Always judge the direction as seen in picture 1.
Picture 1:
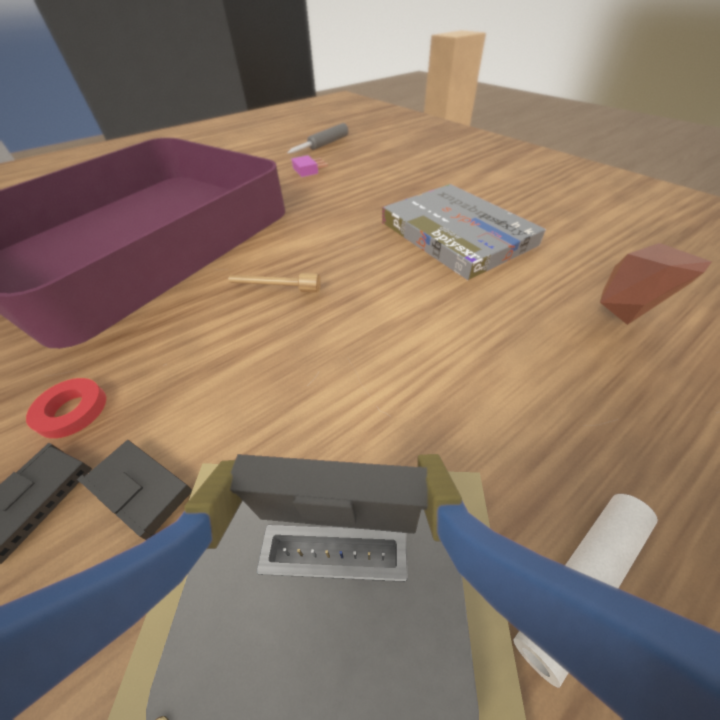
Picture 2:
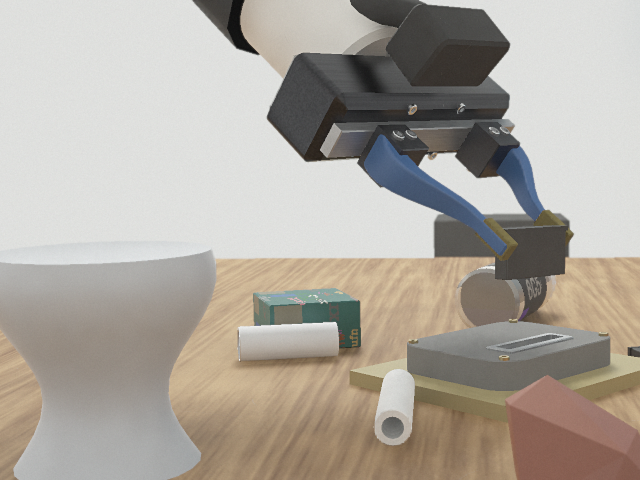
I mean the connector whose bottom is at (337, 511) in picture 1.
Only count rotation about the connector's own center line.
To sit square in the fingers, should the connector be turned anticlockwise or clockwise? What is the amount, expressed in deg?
Anticlockwise, 7°
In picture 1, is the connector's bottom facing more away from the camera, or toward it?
Away
